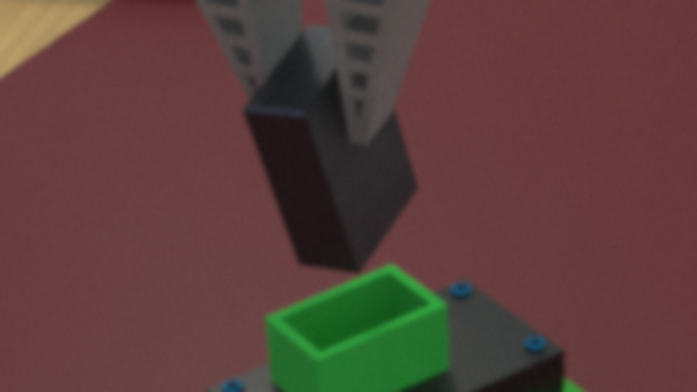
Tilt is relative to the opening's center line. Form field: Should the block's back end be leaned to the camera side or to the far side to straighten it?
The back end should be leaned 7° to the far side.
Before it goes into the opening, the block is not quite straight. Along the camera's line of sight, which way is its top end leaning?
Toward the camera
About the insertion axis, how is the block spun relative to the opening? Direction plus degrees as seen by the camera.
CCW 27°
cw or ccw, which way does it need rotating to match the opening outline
cw
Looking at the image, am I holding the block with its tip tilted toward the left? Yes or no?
No
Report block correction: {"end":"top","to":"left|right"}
{"end":"top","to":"right"}
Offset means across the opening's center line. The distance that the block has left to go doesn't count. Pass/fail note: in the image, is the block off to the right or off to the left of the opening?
Off to the right
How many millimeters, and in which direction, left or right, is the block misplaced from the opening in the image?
2.5 mm, right
